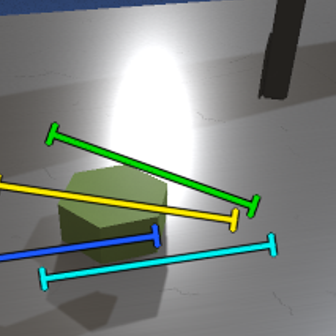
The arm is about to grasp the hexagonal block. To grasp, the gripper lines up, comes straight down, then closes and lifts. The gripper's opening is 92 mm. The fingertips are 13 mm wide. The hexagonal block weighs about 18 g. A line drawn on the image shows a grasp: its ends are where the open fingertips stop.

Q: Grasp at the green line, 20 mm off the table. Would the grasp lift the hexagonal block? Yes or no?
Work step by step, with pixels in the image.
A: Open fingertips: (51, 134) and (253, 206)
Way in: clear.
Between the pads: nothing. They close 3 mm short of it.
Answer: No
